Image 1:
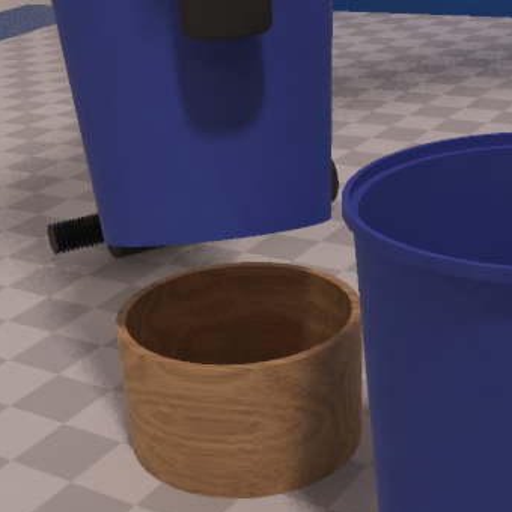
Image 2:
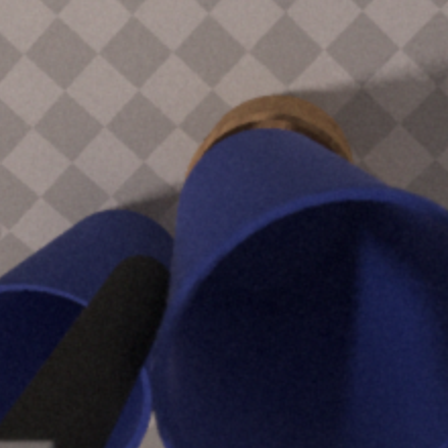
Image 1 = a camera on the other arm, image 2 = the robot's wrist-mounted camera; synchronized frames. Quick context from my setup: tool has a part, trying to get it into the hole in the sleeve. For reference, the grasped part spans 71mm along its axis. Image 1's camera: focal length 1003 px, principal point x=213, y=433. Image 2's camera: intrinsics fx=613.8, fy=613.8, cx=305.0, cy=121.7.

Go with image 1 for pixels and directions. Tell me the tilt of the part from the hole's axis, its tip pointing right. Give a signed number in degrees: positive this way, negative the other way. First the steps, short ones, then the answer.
Tip at x=217, y=229
30 mm back along its center line: x=201, y=74
If it were straight, that would be at x=205, y=77
The difference has a component of 4.7 px left
At about 5.2 px/mm, that's 4.7 / 5.2 = 0.9 mm
Its tail end leans asin(0.9 / 30) = 2° that way, so its tip points right
So: +2

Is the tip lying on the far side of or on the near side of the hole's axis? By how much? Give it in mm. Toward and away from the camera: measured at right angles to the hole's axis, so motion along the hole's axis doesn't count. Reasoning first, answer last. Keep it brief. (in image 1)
Image 1: tip at x=217, y=229, hole at x=238, y=310
Image 2: tip at x=264, y=211, hole at x=270, y=198
Let g be the gap along the axis, d the offset away from image 1's camera, and s the offset to the right in image 1
s ≈ -3.0 mm
In image 1 it looks 16.8 mm out along the axis: 0.9 g + 0.43 d = 16.8
In image 2 it looks -0.7 mm across the axis (right is positive): 1.0 d + 0.08 s = -0.7
Solving: g = 18.9 mm, d = -0.5 mm
So: 0.5 mm to the near side

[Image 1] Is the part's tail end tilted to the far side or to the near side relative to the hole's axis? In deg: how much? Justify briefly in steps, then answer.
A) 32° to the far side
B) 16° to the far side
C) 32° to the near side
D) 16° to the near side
If it were straight, the part would be seen about 69° from end-on
It's seen about 85° from end-on
Its tail end leans 85 - 69 = 16° to the far side, so its tip points to the near side
So: B

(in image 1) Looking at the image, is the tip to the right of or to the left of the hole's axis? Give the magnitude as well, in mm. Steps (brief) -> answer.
Tip at x=217, y=229, hole at x=238, y=310
Gap along the axis ≈ 18.8 mm
Pushed straight in, it lands at x=223, y=312
Its miss has a component of 14.2 px left
Scale that way ≈ 4.66 px/mm
Offset = 14.2 / 4.66 = 3.0 mm
So: 3.0 mm left
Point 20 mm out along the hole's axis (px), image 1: x=231, y=221
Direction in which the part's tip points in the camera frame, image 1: [0.11, 0.95, 0.29]
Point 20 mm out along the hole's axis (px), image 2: x=264, y=223
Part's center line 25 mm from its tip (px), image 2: x=284, y=249
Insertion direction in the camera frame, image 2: [0.03, -0.21, 0.98]
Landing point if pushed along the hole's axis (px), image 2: x=270, y=189

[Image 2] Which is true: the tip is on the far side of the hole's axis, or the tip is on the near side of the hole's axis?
Near side
